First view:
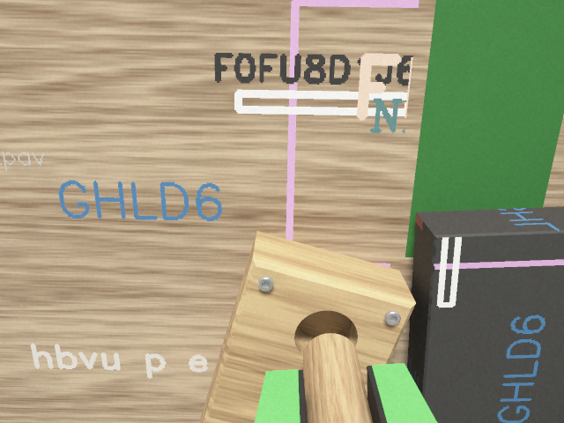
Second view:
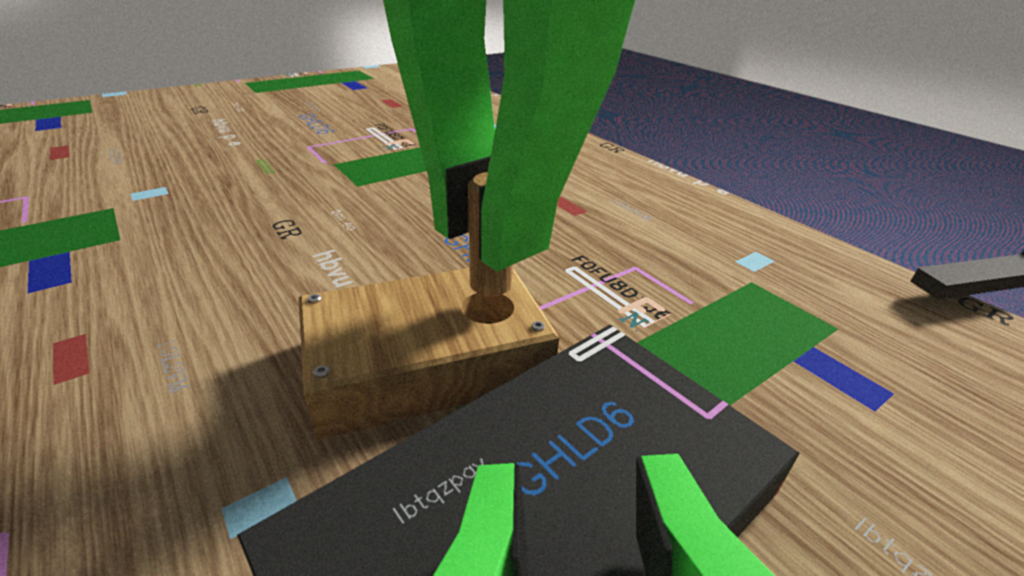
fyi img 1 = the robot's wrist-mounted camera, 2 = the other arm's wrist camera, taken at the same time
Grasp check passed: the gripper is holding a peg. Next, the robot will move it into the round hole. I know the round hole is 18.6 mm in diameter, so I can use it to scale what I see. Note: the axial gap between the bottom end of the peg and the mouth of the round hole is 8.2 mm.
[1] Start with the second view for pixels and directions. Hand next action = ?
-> It's lined up and straight, so slide it straight in.

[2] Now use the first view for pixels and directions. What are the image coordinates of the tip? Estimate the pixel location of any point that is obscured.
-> [329, 352]

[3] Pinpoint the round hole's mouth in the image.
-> [326, 337]

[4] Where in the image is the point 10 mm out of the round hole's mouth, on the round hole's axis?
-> [329, 359]

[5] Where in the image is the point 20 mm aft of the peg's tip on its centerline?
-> [336, 405]

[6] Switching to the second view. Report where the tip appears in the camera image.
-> [490, 287]

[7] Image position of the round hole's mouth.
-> [487, 307]

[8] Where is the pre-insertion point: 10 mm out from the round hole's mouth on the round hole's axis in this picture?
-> [488, 283]

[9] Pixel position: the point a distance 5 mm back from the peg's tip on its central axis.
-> [491, 274]

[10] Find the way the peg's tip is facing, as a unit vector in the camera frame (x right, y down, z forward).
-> [-0.04, 0.82, 0.57]

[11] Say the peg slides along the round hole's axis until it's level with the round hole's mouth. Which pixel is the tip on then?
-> [490, 306]

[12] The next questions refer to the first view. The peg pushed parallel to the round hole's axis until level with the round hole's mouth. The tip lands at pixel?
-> [326, 334]
